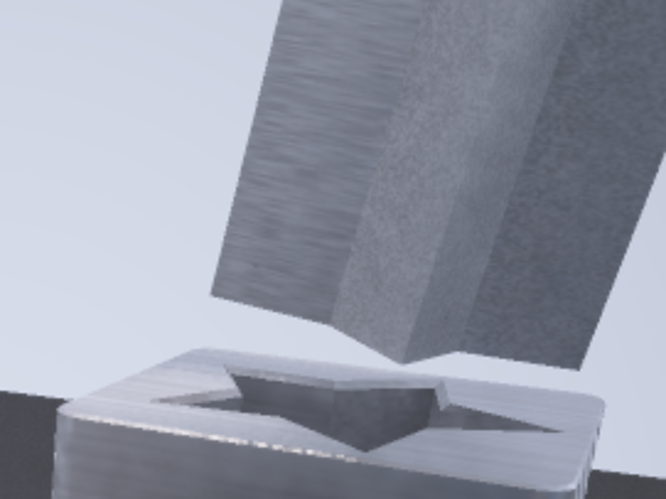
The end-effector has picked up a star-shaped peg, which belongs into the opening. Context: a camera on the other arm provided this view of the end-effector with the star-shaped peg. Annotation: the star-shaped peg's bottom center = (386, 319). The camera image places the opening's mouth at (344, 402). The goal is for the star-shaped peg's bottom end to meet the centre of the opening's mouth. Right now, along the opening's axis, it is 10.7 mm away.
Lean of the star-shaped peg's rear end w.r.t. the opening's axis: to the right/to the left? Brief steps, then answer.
Bottom at (386, 319)
30 mm back along its center line: (469, 52)
If it were straight, that would be at (429, 49)
The difference has a component of 40.6 px to the right
At about 9.57 px/mm, that's 40.6 / 9.57 = 4.2 mm
Its rear end leans asin(4.2 / 30) = 8° that way, so its bottom points to the left
Final answer: right

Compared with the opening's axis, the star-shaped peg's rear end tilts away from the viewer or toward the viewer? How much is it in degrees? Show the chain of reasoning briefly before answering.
If it were straight, the star-shaped peg would be seen about 82° from end-on
It's seen about 79° from end-on
Its rear end leans 82 - 79 = 3° toward the viewer, so its bottom points away from the viewer
Final answer: 3 deg toward

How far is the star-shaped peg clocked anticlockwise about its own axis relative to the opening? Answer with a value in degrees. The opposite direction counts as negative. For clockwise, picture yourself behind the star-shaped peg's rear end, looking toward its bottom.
-2

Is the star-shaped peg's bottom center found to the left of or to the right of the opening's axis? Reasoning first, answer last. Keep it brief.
Bottom at (386, 319), opening at (344, 402)
Gap along the axis ≈ 10.7 mm
Pushed straight in, it lands at (372, 406)
Its miss has a component of 28.6 px to the right
Scale that way ≈ 8.39 px/mm
Offset = 28.6 / 8.39 = 3.4 mm
Final answer: right

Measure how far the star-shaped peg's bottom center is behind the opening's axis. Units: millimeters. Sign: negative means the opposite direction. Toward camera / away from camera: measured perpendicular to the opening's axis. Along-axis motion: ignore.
-0.8
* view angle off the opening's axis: 79 deg
